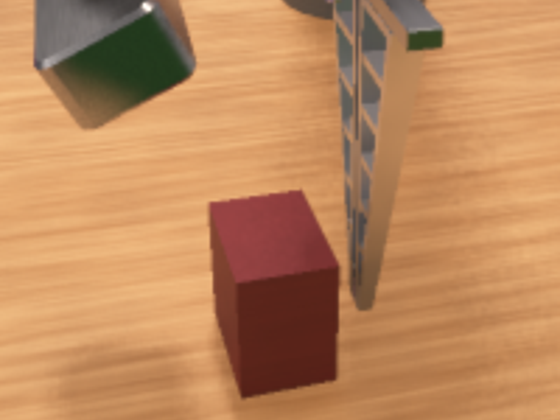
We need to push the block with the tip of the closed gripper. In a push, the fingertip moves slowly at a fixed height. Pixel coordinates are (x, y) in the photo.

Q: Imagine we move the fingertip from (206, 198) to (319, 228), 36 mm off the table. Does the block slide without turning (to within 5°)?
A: No
